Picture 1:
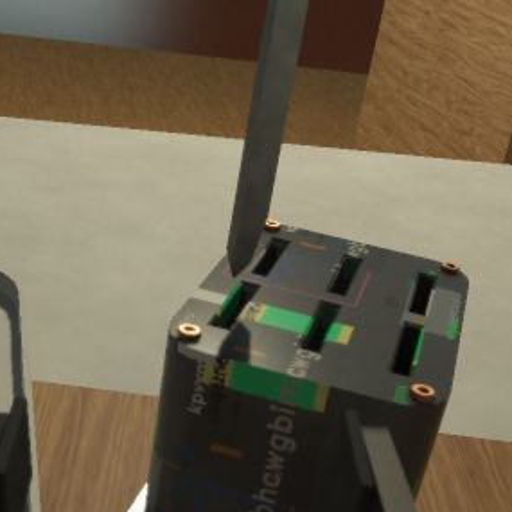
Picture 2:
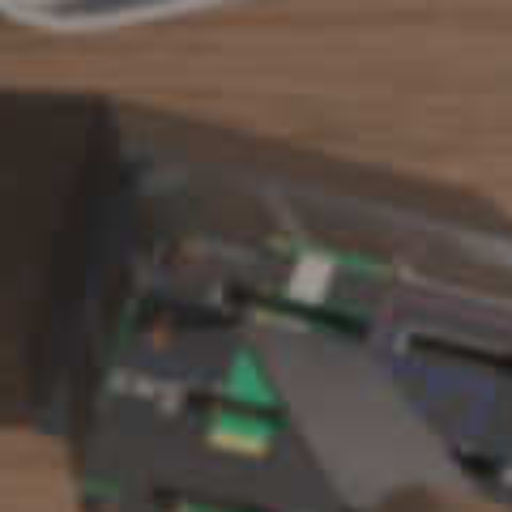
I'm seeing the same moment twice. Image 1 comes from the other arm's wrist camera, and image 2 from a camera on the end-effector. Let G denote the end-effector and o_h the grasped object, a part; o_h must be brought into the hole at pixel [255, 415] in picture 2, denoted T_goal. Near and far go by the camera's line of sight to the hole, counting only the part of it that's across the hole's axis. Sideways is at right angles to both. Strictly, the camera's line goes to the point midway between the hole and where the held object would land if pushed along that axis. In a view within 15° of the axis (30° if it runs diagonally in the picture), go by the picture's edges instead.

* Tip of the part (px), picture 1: (241,269)
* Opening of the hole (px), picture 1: (320,325)
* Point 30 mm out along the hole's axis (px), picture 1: (351,190)
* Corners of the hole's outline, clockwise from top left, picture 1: (322,301), (339,305), (317,352), (299,347)
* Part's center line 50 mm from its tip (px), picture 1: (286,18)
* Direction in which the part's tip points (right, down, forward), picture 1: [-0.14, 0.84, 0.52]
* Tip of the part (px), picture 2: (294,330)
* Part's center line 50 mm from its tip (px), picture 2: (383,461)
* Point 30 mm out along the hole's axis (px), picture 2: (292,491)
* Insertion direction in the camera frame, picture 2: [-0.02, -0.46, 0.89]
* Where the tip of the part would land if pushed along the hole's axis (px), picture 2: (283,311)
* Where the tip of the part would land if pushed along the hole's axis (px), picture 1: (234,307)
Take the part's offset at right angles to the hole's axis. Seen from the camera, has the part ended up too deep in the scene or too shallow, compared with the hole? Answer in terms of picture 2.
Too shallow
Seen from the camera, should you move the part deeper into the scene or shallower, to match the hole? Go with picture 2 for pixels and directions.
Deeper
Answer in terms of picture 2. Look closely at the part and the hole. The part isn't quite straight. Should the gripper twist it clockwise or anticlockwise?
anticlockwise
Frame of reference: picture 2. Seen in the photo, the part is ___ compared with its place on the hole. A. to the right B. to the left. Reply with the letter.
A
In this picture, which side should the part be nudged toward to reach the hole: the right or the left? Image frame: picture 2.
It should be nudged toward the left.
